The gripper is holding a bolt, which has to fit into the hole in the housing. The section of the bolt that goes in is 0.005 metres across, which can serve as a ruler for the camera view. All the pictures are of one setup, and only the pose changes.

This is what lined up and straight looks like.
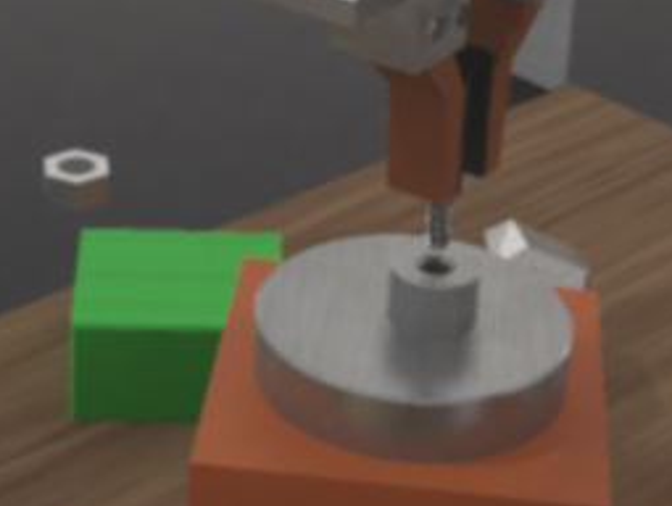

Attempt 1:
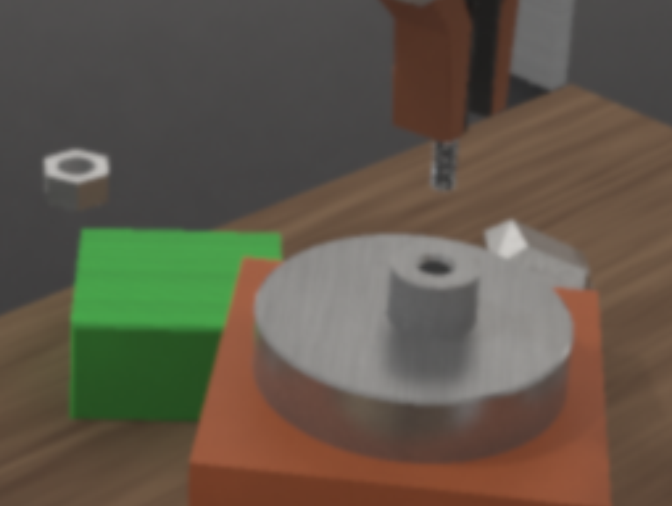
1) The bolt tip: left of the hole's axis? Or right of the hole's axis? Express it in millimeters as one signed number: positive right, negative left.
0.3
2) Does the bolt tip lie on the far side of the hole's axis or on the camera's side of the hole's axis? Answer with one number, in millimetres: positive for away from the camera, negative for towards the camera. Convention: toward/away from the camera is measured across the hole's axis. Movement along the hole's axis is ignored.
0.1
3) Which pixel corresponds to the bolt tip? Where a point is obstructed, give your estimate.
[443, 186]
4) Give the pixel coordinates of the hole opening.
[435, 264]

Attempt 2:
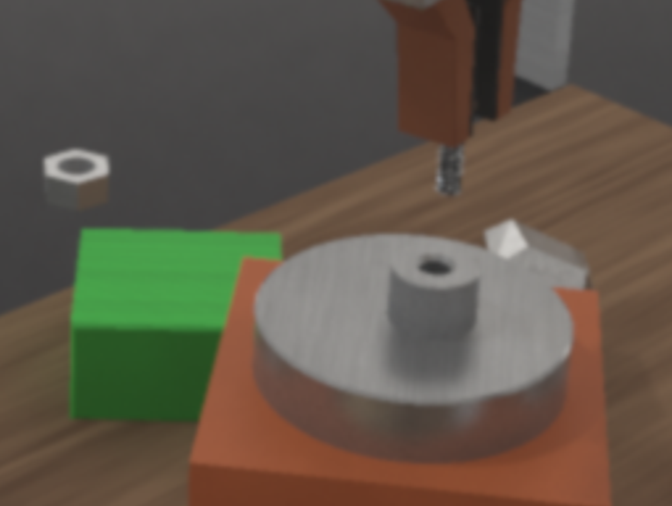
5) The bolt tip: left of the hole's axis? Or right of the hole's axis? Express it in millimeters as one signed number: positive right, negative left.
1.4
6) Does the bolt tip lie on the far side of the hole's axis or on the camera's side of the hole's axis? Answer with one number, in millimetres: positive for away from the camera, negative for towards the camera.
0.4
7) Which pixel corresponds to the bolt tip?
[448, 191]
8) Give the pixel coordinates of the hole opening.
[435, 264]

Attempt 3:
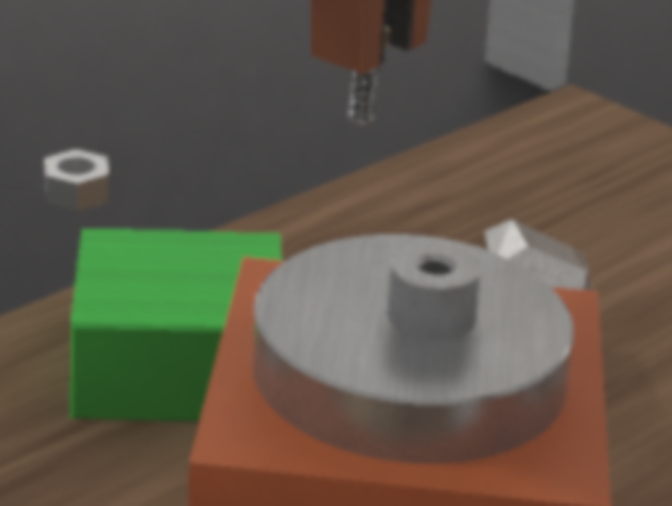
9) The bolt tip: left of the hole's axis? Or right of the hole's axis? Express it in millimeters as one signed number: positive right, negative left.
-17.3
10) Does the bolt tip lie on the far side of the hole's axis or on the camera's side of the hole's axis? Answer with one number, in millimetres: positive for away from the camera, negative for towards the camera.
9.1
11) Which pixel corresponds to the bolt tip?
[360, 117]
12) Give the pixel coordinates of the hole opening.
[435, 264]

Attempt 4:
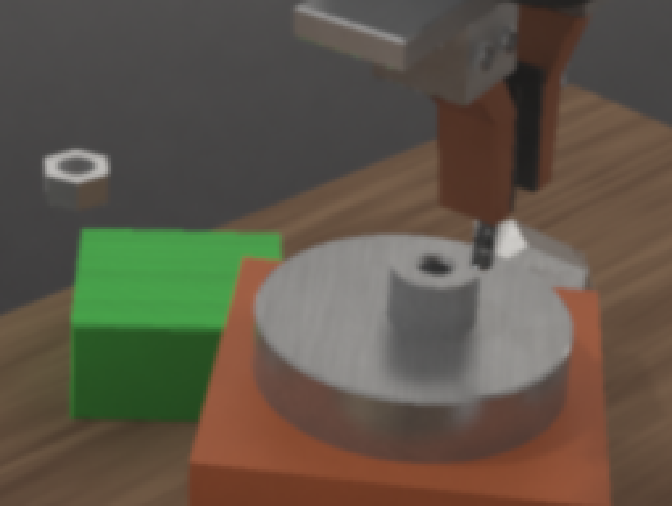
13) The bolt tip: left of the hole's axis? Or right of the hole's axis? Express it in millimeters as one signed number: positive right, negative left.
9.0
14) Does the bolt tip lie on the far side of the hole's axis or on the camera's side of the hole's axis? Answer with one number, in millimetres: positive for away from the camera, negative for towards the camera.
-4.6
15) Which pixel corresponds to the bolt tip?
[480, 266]
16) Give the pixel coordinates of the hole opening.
[435, 264]

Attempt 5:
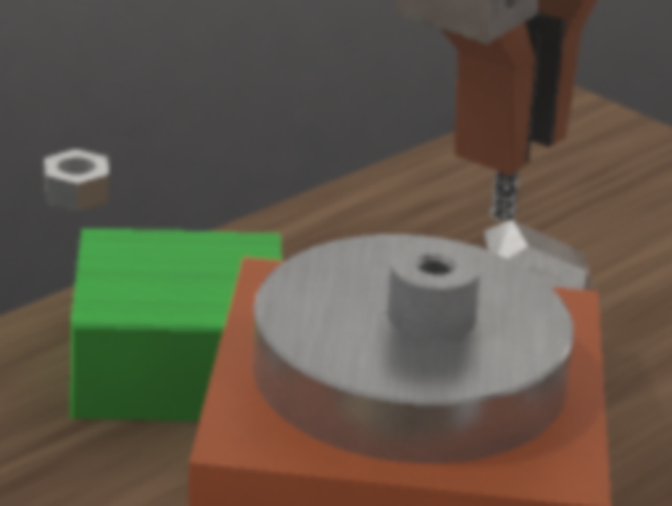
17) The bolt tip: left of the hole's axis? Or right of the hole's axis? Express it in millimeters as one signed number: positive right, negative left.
12.8
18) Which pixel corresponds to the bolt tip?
[503, 216]
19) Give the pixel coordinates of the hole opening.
[435, 264]

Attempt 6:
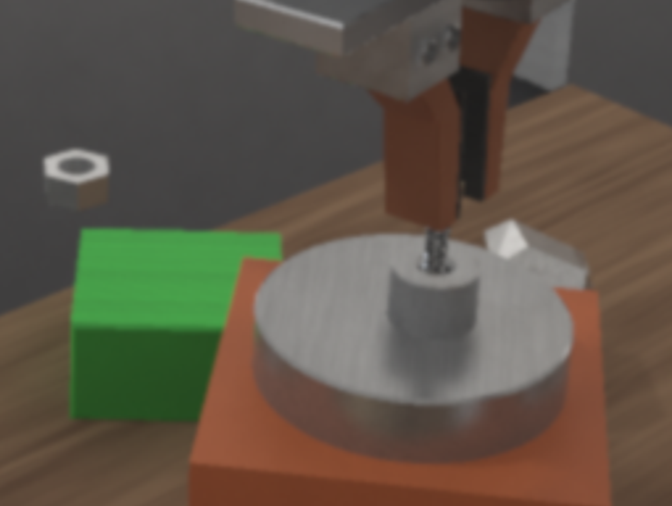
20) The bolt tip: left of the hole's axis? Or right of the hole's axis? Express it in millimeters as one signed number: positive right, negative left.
-0.4
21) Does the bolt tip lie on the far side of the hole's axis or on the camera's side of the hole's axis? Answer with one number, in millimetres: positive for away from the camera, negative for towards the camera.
-7.0
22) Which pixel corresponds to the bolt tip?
[433, 270]
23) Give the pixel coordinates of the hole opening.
[435, 264]
